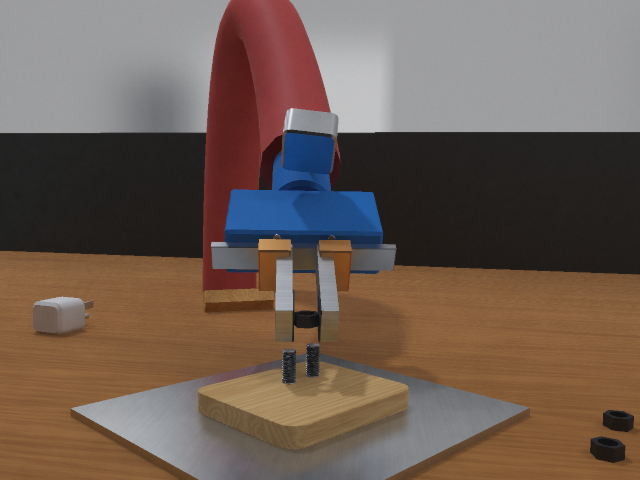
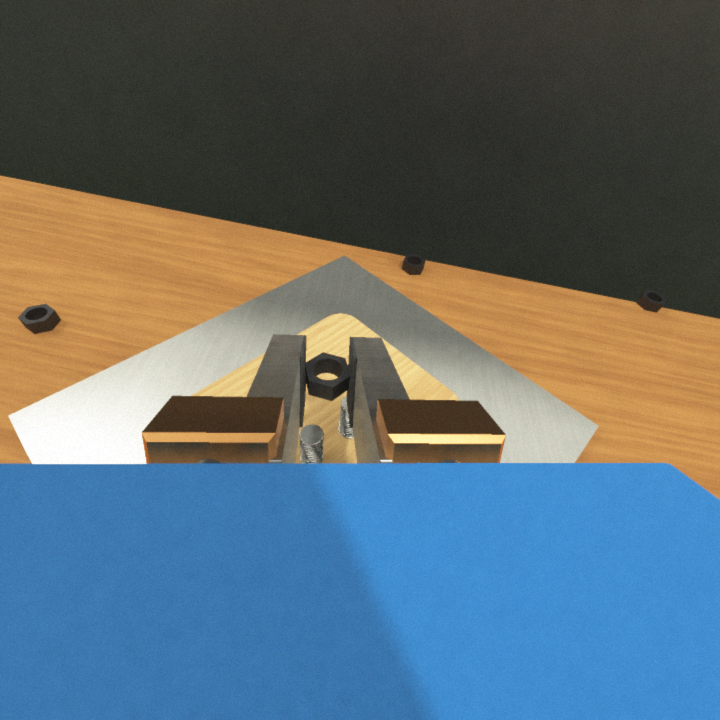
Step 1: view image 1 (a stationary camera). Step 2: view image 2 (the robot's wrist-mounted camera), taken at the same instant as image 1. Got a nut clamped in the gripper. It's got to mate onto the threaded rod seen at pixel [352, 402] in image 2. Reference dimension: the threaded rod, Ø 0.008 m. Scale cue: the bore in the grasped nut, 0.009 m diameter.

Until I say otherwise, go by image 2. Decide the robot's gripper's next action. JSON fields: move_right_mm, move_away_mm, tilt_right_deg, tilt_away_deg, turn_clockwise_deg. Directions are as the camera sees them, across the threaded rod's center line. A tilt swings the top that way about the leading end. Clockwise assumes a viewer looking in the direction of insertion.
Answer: {"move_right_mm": 9.0, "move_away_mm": 2.8, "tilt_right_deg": -1, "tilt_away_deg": -3, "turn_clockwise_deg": 0}
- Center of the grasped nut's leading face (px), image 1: [306, 325]
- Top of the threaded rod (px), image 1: [289, 349]
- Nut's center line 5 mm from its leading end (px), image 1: [306, 316]
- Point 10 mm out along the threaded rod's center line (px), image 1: [289, 331]
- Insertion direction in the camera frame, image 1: [-0.02, 1.00, 0.08]
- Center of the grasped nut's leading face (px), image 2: [326, 383]
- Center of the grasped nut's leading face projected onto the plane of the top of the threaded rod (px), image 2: [325, 407]
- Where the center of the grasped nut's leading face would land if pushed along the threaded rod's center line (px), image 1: [305, 349]
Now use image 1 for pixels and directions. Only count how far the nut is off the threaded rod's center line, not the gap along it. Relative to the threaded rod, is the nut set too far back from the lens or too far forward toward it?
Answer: Too far back from the lens, 2 mm.
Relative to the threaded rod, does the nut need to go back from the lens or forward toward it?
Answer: Forward toward the lens, 2 mm.
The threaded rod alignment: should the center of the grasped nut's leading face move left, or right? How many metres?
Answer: Left, 0.009 m
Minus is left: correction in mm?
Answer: -9 mm
